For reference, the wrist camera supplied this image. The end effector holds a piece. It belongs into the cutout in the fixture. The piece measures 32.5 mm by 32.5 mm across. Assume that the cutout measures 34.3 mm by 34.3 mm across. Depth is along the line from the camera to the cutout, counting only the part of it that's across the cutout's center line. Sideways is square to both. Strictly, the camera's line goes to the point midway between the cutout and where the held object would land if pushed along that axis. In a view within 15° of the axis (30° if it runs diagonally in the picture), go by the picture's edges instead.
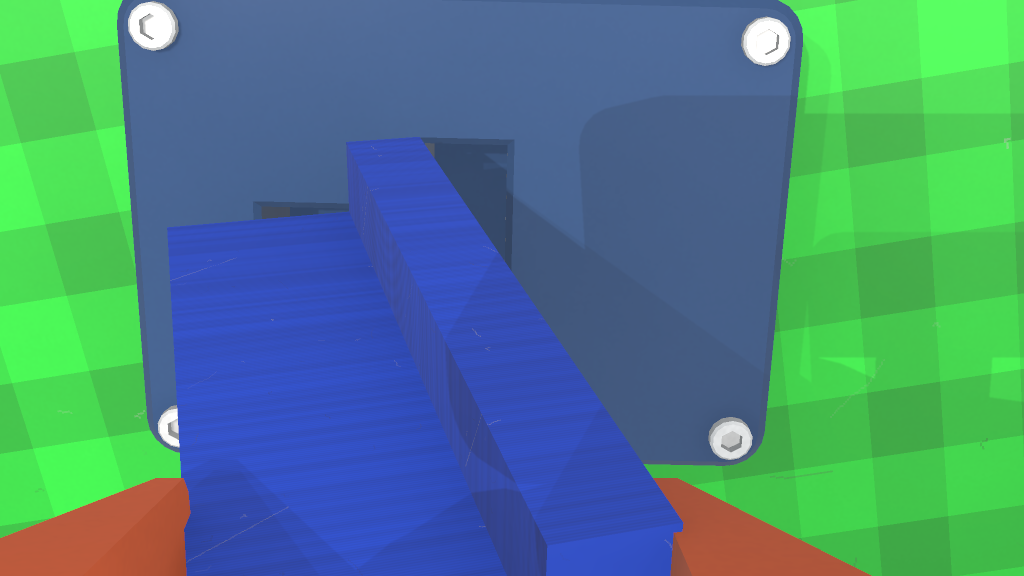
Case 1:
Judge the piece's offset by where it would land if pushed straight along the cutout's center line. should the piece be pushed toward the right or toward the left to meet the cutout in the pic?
toward the right
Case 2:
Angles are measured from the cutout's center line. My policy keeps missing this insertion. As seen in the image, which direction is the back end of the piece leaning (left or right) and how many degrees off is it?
Right, 18 degrees
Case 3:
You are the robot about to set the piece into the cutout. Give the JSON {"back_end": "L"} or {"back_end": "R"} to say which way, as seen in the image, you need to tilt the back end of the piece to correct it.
{"back_end": "L"}
